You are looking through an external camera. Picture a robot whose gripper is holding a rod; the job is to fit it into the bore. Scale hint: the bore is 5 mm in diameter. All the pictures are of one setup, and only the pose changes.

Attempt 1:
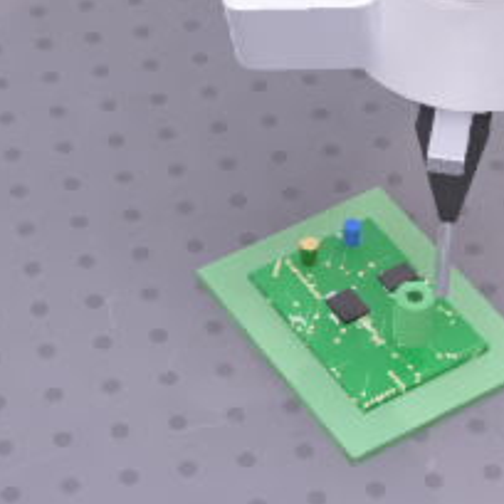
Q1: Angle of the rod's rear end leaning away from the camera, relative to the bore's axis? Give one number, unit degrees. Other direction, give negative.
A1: 20
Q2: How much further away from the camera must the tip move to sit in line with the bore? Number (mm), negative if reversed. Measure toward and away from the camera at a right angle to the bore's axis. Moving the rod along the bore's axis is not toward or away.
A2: 1
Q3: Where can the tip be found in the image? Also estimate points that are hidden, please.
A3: (439, 296)

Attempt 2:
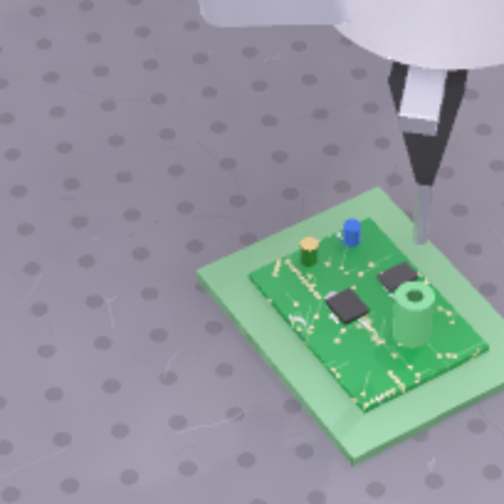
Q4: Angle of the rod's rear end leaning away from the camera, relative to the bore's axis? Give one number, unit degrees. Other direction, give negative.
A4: 0
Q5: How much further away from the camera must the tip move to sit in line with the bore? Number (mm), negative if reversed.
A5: 0
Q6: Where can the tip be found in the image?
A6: (420, 240)

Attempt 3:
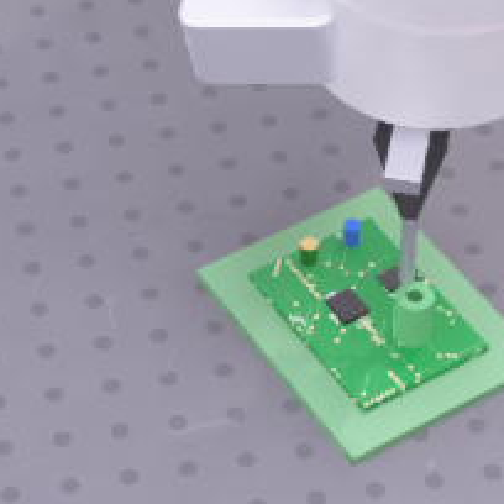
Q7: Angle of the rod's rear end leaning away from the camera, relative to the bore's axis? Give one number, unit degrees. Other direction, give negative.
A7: 8
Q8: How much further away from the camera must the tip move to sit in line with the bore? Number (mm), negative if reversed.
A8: -3
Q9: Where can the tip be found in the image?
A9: (406, 281)

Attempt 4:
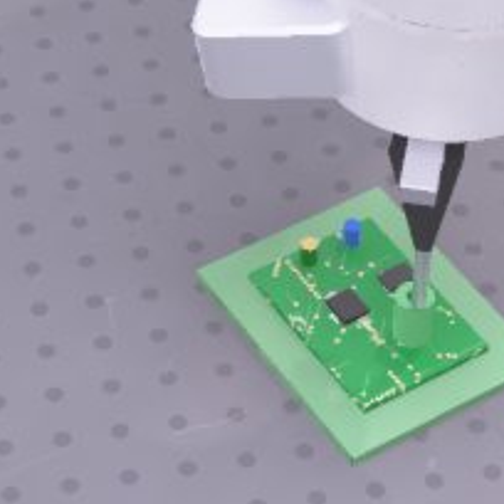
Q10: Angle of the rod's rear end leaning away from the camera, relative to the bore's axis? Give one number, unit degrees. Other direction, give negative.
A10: 1
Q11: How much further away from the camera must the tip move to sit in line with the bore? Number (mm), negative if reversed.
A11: 4
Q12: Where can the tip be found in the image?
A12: (418, 304)

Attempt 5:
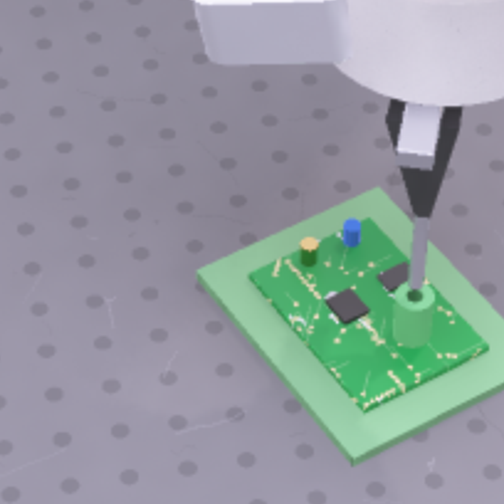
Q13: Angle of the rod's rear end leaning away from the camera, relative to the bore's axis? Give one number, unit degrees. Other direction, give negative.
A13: 15
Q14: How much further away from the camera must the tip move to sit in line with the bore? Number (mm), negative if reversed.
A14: 0
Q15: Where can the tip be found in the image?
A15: (415, 287)

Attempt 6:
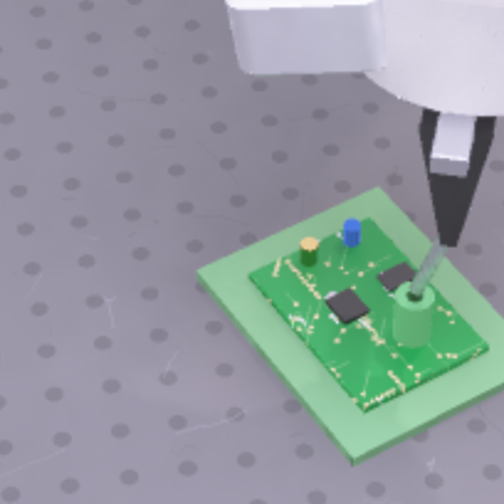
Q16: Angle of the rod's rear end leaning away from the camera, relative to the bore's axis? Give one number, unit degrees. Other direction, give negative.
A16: -1
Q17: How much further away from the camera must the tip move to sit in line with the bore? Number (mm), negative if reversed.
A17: -1
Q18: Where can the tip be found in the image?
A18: (415, 290)

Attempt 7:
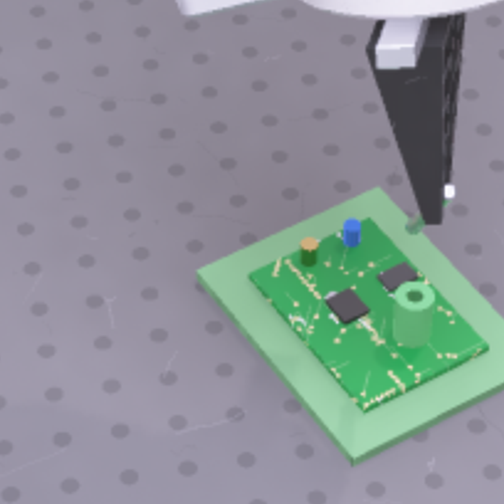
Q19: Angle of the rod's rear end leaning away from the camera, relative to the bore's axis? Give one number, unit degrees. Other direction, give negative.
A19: -29
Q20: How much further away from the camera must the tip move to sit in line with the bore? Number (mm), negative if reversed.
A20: 0
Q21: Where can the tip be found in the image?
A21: (412, 227)

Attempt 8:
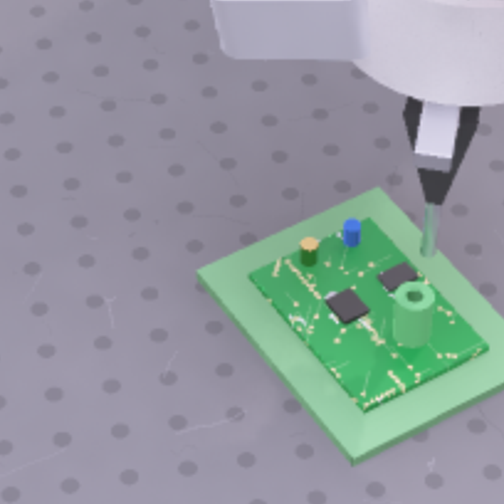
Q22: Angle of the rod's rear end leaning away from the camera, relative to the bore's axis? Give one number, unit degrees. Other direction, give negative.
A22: -3
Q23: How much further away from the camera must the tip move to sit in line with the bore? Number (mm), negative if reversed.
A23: -8
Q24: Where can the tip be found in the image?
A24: (427, 253)
